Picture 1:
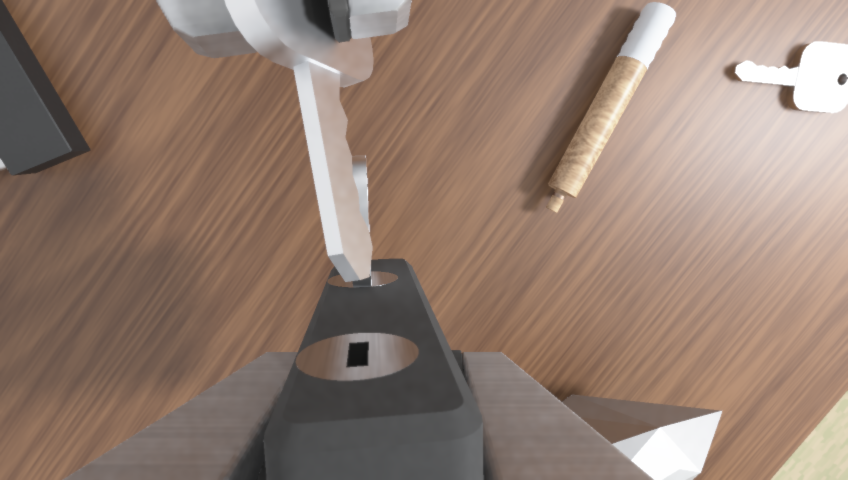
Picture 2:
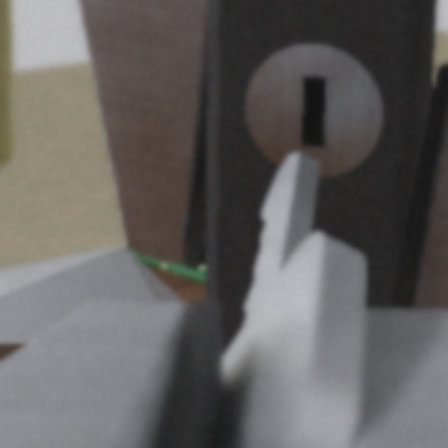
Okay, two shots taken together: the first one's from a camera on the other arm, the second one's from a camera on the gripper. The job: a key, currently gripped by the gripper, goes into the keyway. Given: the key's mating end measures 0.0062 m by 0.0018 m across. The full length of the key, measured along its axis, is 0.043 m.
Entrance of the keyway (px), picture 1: [358, 354]
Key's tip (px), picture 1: [357, 279]
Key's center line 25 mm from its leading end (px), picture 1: [314, 41]
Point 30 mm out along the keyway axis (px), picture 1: [343, 40]
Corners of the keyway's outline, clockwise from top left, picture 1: [349, 343], [368, 341], [368, 366], [346, 368]
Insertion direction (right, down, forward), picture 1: [0.03, 0.99, 0.14]
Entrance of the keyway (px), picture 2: [313, 111]
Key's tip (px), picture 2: [293, 168]
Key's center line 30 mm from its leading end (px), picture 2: [249, 422]
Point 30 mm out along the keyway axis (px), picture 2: [216, 257]
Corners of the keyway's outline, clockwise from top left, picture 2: [303, 75], [326, 77], [324, 147], [300, 145]
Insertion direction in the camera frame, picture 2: [0.12, -0.21, 0.97]
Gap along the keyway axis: 7.0 mm
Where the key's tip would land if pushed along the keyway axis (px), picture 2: [310, 140]
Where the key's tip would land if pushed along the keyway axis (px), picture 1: [360, 344]
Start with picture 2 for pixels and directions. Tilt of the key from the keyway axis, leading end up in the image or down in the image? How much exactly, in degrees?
Up, 8 deg
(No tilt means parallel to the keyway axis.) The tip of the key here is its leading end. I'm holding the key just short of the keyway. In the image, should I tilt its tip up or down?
Down
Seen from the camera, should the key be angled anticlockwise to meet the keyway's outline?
Yes
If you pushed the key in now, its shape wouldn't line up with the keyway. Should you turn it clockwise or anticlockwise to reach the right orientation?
Turn it anticlockwise.
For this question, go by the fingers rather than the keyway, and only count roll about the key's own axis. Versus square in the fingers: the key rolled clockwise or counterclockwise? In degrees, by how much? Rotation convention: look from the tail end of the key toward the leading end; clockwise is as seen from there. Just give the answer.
Clockwise, 29 deg
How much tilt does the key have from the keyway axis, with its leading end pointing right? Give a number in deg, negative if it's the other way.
-7
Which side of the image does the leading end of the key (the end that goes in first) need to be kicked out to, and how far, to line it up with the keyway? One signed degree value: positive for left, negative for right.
-7°
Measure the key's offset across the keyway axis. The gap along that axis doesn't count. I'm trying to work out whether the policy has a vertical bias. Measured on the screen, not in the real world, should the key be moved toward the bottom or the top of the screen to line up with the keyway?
Top
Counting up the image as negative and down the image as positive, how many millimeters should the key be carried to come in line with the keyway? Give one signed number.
-2.7 mm
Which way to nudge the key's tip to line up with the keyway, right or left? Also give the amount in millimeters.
Right, 0.3 mm
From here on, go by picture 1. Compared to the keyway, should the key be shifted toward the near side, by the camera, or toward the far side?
Toward the near side, 2.7 mm.
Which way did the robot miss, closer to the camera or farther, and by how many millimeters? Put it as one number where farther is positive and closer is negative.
+2.7 mm
